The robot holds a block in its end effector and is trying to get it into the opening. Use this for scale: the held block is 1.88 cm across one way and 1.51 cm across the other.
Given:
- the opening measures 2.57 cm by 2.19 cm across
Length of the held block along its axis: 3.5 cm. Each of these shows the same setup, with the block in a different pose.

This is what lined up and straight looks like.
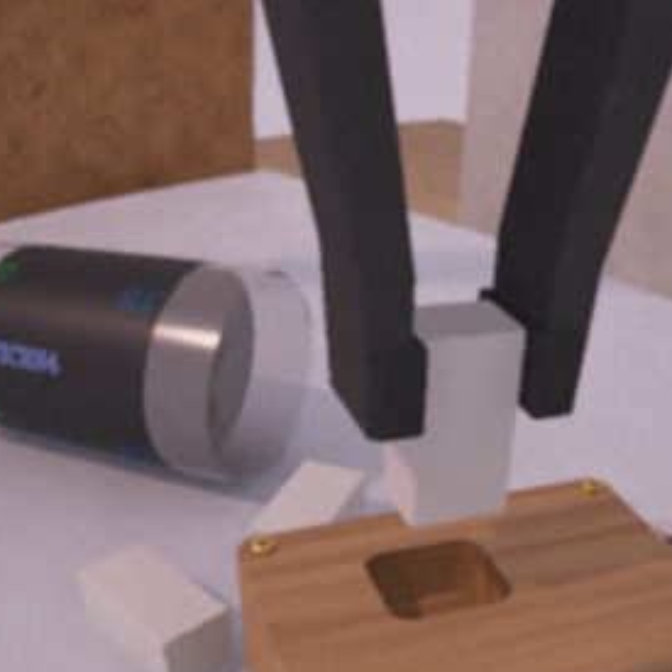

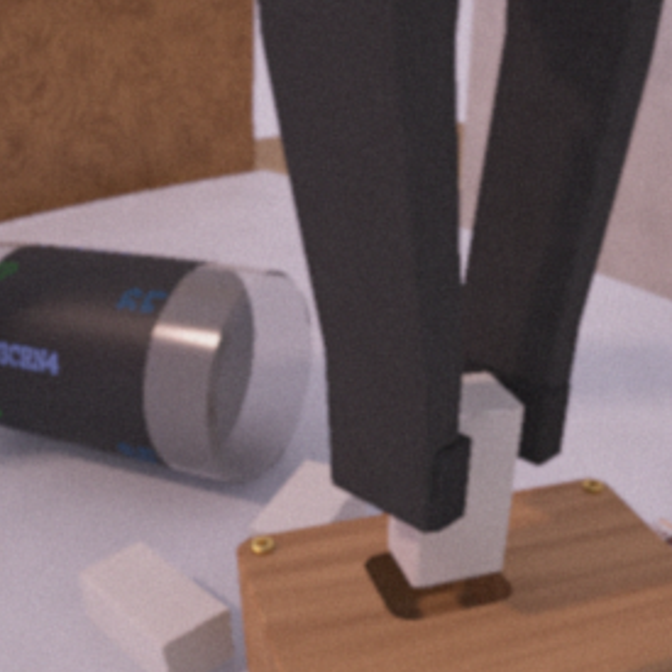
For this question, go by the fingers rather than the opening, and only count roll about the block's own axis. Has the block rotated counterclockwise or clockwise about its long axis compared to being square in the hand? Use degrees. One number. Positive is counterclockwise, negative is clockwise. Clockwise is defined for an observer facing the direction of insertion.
-28

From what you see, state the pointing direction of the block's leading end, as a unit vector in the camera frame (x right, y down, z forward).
[-0.06, 0.84, 0.55]

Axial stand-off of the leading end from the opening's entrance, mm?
3 mm

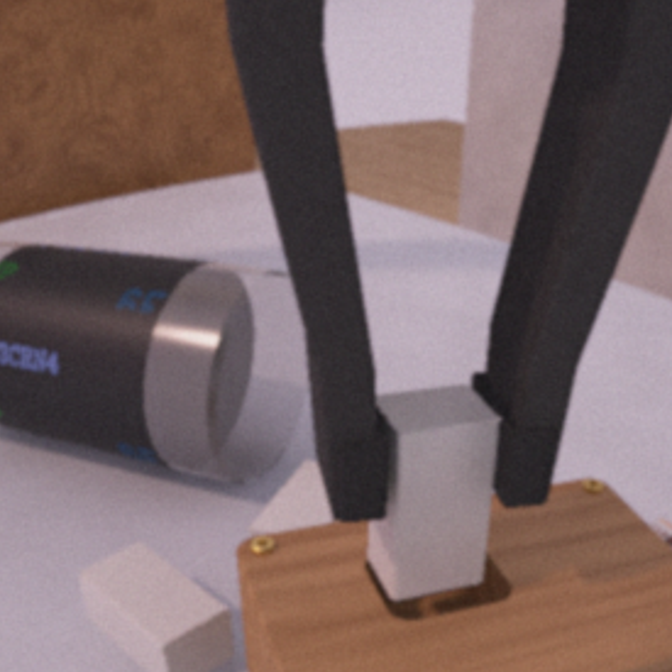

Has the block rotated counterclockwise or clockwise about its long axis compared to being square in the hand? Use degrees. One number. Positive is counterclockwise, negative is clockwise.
8

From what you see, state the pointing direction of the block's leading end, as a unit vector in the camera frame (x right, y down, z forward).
[-0.05, 0.83, 0.55]

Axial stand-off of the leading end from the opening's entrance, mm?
2 mm

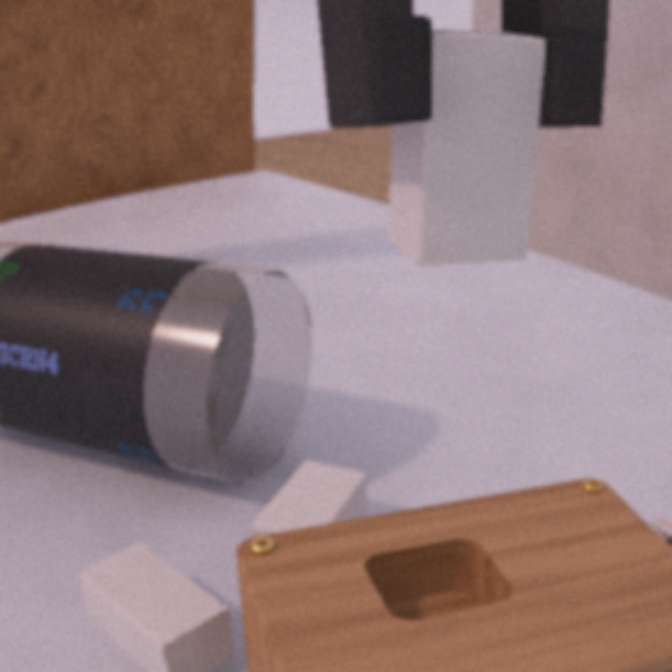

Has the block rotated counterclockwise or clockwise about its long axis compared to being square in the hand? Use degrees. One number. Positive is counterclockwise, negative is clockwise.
0

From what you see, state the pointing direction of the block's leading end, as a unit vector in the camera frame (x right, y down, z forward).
[-0.05, 0.84, 0.55]

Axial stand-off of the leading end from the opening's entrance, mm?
65 mm

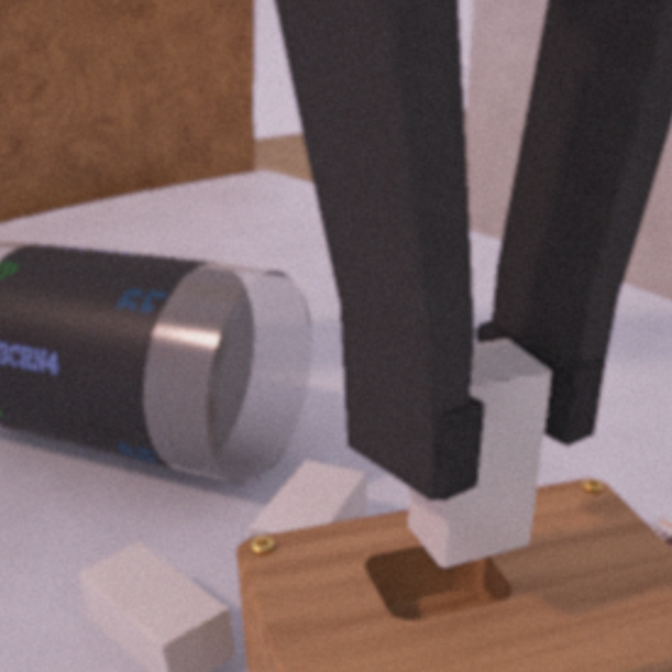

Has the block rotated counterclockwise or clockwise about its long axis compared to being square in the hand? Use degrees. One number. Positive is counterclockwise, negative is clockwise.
-15

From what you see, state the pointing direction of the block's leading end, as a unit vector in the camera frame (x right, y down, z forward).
[-0.04, 0.83, 0.55]

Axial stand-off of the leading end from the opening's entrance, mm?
11 mm

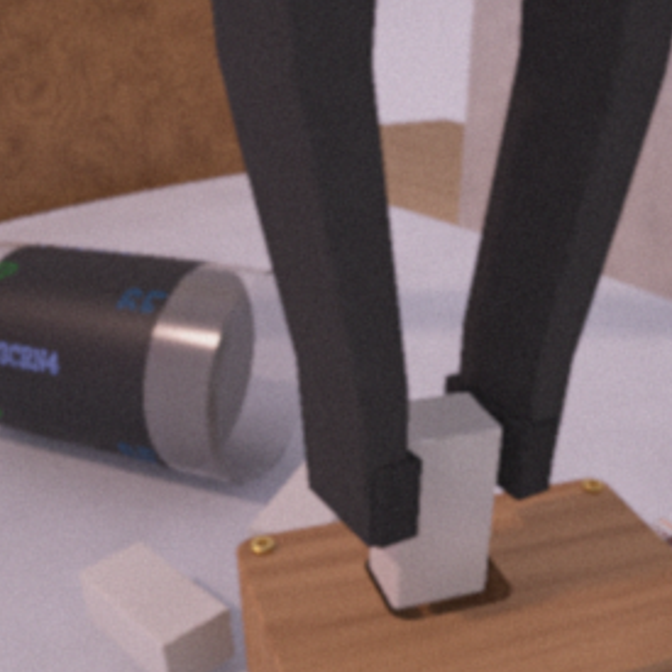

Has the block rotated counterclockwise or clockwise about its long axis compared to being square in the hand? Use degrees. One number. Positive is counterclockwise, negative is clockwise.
-12

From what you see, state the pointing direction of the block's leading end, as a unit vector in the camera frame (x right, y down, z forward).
[-0.05, 0.83, 0.55]

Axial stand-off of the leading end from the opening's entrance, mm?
0 mm
